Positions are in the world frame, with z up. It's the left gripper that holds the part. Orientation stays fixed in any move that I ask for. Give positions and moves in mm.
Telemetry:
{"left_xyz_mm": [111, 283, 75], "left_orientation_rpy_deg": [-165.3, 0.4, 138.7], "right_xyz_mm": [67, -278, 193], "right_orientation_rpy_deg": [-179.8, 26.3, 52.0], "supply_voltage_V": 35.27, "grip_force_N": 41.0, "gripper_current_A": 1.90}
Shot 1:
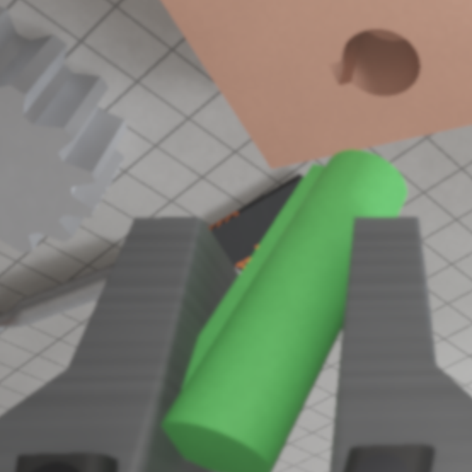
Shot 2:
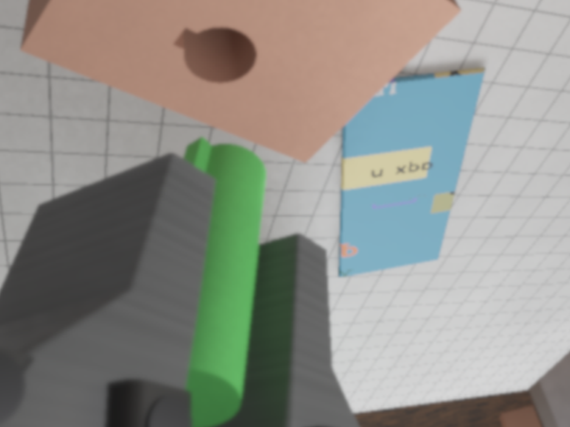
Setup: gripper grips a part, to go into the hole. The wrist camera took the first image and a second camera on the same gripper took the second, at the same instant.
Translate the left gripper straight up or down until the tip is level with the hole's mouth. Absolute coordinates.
[111, 283, 50]

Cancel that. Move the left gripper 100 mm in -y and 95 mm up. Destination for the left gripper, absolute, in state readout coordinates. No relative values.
[111, 183, 170]
